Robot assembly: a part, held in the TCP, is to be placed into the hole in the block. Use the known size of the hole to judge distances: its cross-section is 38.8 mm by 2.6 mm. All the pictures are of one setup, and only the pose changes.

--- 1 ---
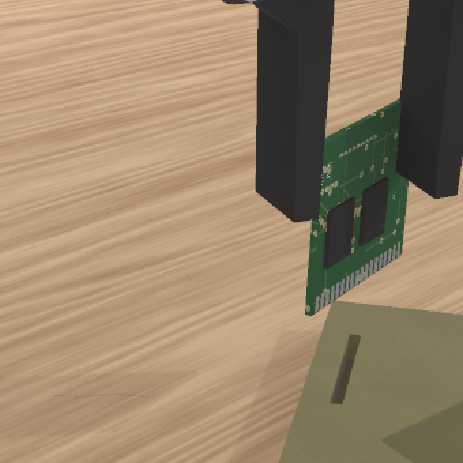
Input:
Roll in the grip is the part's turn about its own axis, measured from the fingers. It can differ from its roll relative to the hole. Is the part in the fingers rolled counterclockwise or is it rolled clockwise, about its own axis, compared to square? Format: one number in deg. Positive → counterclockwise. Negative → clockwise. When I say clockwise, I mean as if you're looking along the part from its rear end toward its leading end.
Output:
+29
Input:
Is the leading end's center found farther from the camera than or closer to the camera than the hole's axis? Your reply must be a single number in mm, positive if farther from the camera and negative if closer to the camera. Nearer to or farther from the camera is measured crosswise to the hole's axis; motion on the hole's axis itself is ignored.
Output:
+2.9
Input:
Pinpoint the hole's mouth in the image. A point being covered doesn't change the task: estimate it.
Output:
[346, 367]

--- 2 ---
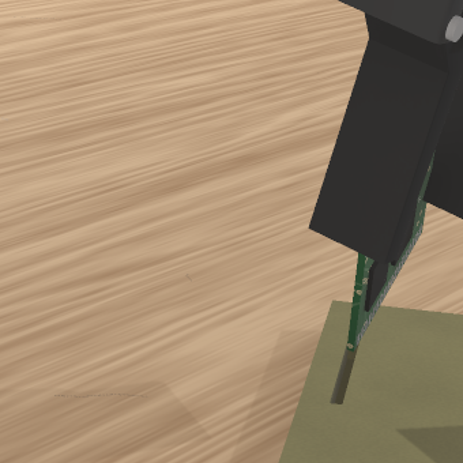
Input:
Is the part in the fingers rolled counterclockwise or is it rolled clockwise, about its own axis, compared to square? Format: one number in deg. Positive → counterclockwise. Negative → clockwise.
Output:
+9
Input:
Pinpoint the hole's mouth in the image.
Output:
[346, 367]

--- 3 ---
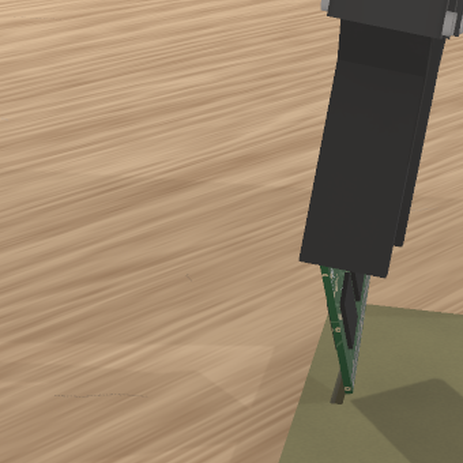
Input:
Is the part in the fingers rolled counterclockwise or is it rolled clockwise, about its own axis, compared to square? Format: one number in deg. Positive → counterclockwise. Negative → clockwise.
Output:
-5
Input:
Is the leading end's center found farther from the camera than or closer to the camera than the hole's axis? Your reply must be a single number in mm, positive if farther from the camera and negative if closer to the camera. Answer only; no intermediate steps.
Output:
+1.2
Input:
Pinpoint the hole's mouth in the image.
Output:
[346, 367]

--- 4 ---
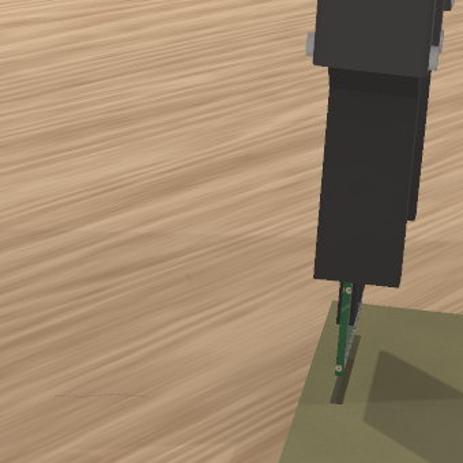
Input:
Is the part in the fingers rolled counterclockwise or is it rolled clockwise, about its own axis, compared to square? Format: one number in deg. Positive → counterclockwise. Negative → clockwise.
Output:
0
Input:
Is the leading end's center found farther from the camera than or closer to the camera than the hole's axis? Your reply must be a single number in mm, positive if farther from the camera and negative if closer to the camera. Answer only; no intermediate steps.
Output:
0.0
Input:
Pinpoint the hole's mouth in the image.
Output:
[346, 367]

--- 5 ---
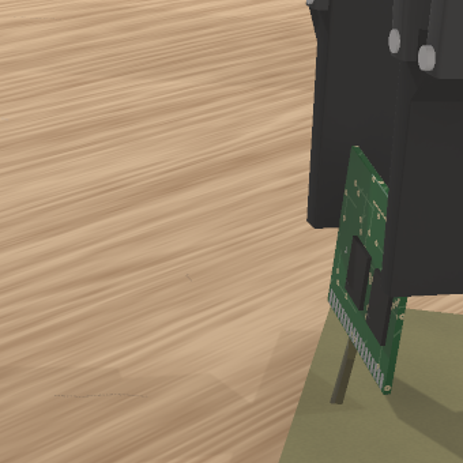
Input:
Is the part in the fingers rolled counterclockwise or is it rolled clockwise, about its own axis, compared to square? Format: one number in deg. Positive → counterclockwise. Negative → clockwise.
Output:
0
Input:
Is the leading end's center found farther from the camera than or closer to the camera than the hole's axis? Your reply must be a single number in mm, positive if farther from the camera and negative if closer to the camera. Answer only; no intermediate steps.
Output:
-2.3
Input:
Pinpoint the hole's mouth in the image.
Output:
[346, 367]

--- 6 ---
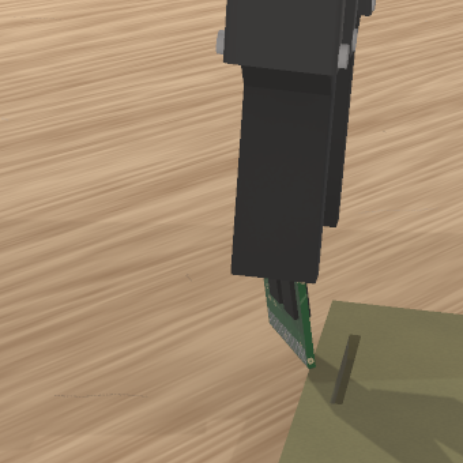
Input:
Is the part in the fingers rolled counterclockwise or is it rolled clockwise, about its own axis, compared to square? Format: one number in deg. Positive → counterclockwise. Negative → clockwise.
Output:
+21
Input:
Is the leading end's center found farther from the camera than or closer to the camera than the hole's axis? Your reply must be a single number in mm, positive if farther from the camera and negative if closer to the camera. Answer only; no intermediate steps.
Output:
+1.7
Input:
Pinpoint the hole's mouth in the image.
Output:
[346, 367]

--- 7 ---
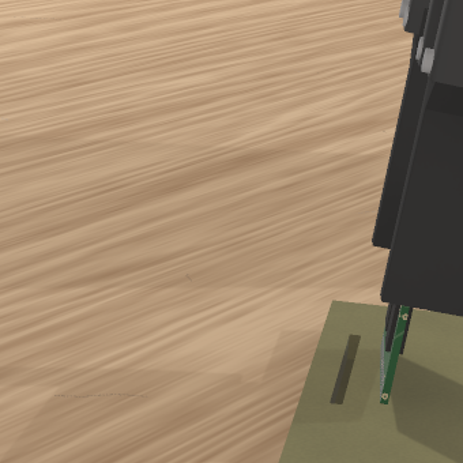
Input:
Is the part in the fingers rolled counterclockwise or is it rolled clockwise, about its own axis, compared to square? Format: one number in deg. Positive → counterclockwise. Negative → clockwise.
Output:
-3
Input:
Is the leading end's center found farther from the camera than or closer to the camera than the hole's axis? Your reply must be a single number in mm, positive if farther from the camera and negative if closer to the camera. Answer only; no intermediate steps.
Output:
-6.6
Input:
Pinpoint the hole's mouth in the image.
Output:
[346, 367]

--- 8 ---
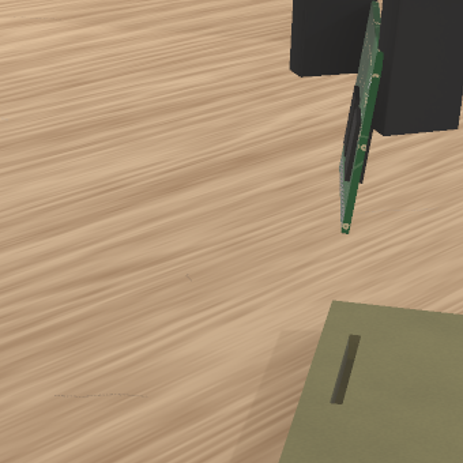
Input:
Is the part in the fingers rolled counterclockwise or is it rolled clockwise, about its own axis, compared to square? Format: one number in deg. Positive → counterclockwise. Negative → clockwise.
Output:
-26
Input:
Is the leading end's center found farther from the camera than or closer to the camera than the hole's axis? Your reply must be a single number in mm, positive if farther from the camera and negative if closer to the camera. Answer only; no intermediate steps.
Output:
-0.2
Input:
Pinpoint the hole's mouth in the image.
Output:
[346, 367]
